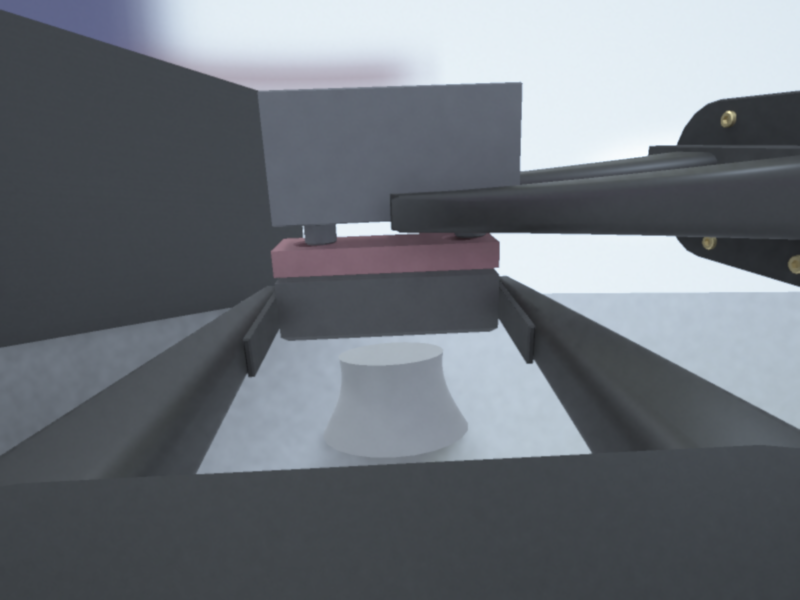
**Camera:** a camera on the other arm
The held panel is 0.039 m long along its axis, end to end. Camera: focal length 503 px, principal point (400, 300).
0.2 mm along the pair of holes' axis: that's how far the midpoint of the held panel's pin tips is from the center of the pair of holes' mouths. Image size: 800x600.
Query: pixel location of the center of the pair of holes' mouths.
(385, 240)

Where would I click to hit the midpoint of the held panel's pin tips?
(396, 239)

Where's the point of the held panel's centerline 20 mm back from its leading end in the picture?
(393, 165)

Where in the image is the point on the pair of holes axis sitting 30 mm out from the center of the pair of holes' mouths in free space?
(380, 127)

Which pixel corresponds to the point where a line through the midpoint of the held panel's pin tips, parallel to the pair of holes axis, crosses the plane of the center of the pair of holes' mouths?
(396, 240)

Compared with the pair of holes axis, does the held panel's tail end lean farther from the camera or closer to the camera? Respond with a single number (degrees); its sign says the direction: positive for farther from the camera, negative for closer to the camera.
1

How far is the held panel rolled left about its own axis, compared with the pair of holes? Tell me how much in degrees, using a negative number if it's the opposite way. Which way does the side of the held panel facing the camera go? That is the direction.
-1

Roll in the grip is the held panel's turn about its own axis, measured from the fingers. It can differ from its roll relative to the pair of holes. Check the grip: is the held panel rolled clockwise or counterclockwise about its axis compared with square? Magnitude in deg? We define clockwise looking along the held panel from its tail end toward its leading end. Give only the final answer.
5° clockwise
